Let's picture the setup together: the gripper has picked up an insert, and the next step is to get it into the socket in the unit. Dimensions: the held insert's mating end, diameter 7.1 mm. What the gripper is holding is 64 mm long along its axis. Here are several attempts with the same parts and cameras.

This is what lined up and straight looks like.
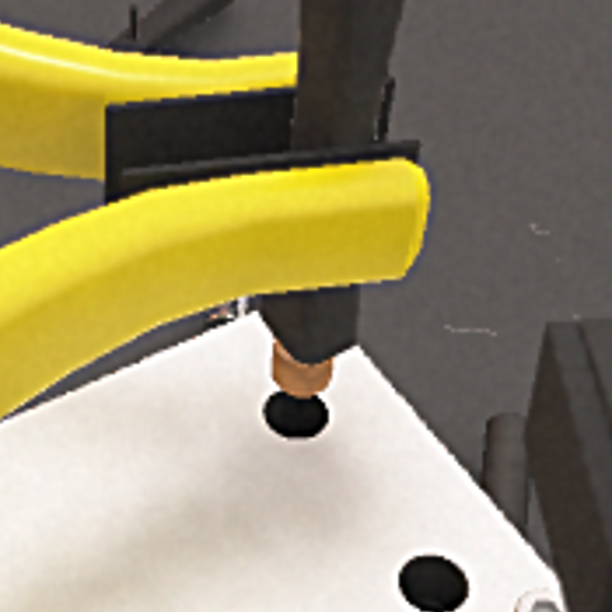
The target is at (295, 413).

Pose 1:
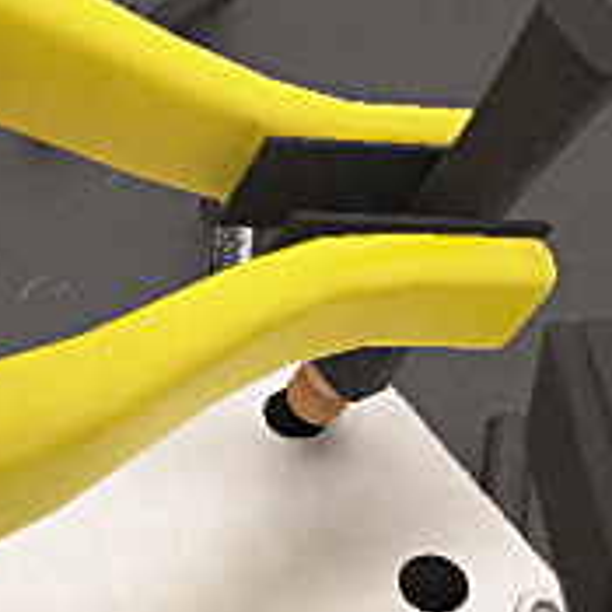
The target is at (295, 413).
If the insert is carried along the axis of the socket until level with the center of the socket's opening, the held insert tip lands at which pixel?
(310, 413)

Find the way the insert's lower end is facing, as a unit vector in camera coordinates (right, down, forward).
[-0.32, 0.62, 0.72]

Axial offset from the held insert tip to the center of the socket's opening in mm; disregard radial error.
2.6 mm

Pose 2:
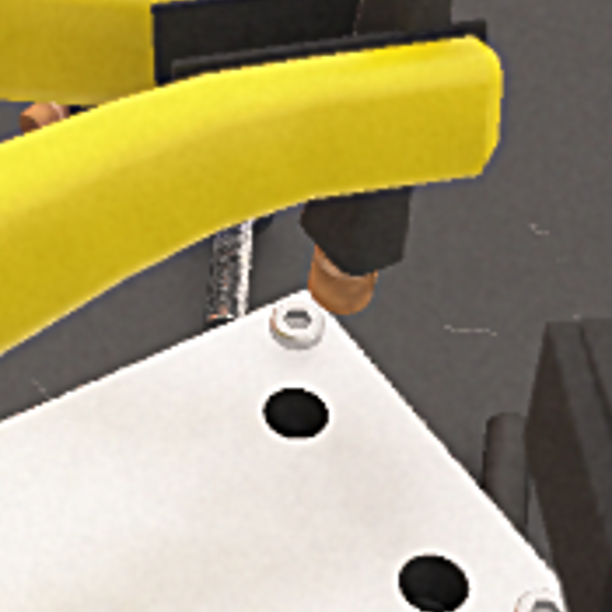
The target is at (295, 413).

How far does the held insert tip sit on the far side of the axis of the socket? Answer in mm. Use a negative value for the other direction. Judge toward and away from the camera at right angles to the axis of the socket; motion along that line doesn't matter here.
-0.1

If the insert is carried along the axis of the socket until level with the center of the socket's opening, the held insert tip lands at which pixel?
(320, 417)

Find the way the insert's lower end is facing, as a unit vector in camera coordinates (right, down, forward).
[-0.06, 0.71, 0.70]

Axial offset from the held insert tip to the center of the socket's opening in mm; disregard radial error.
22.2 mm

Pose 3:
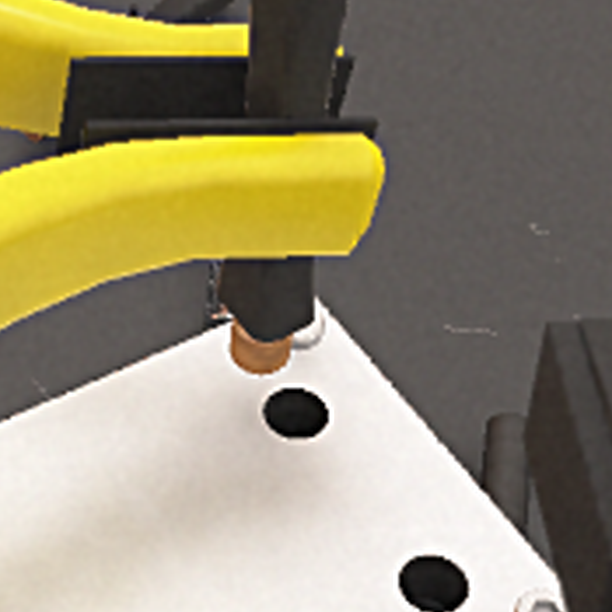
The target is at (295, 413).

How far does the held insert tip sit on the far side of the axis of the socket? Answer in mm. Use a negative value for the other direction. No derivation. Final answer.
+2.4

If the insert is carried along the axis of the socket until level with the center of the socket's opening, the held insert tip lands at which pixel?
(255, 392)

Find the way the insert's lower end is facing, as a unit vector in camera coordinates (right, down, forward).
[0.00, 0.70, 0.71]

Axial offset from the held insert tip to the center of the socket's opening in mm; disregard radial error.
7.3 mm

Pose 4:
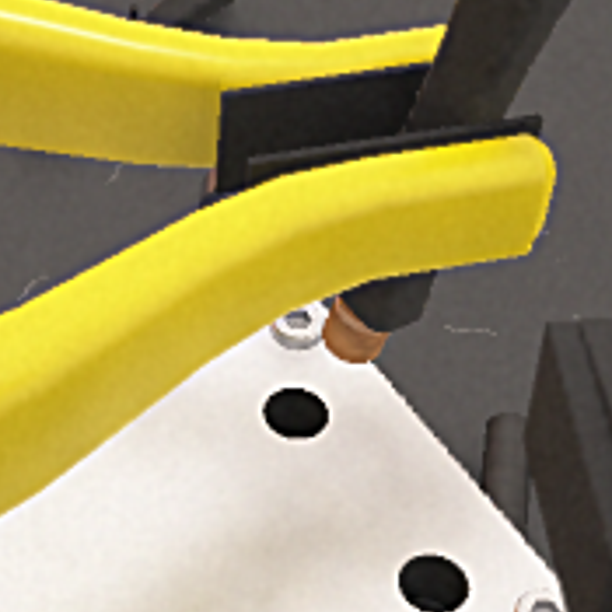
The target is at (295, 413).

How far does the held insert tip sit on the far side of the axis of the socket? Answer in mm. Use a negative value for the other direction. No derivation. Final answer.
+2.3

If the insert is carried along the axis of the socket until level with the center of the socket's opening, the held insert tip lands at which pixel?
(340, 405)

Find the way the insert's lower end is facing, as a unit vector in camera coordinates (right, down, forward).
[-0.19, 0.68, 0.71]

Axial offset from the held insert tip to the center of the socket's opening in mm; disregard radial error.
11.7 mm

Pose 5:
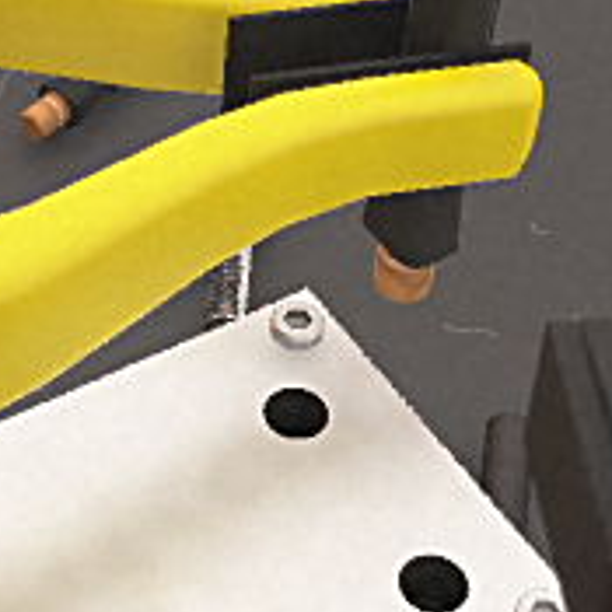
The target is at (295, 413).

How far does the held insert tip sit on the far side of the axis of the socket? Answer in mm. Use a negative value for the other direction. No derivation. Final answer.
+16.0

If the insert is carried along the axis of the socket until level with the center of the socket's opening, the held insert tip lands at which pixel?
(393, 326)

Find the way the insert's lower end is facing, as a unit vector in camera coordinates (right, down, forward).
[0.00, 0.70, 0.71]

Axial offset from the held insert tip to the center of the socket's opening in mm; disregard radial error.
8.1 mm

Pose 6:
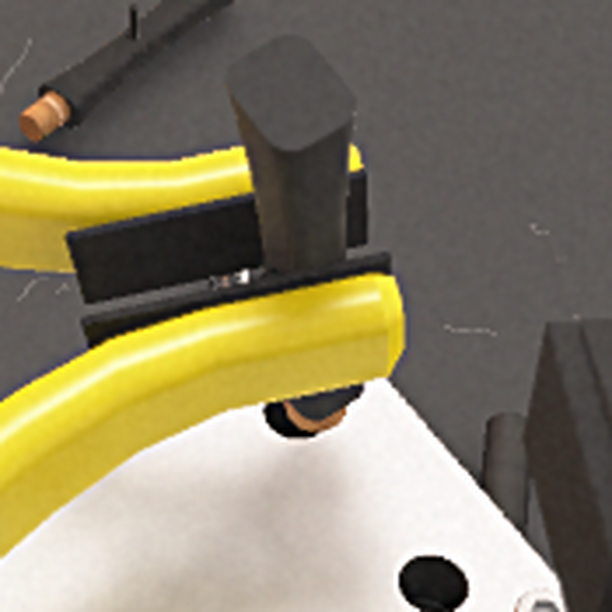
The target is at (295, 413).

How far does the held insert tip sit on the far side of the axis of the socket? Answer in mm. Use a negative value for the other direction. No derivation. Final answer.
-3.9

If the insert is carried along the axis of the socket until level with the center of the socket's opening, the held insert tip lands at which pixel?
(311, 442)

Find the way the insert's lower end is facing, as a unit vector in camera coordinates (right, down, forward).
[0.15, 0.51, 0.85]

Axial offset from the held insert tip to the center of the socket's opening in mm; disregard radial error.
7.0 mm

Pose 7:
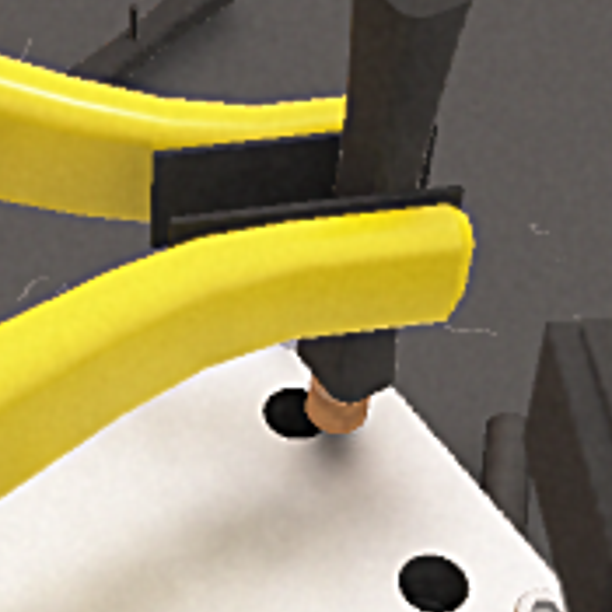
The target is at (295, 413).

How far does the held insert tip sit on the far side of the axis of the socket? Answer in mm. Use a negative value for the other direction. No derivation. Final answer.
-0.6

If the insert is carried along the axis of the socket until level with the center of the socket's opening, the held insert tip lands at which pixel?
(334, 423)

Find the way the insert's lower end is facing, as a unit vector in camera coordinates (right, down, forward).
[-0.01, 0.71, 0.70]

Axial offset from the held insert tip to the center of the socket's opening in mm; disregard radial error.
2.3 mm
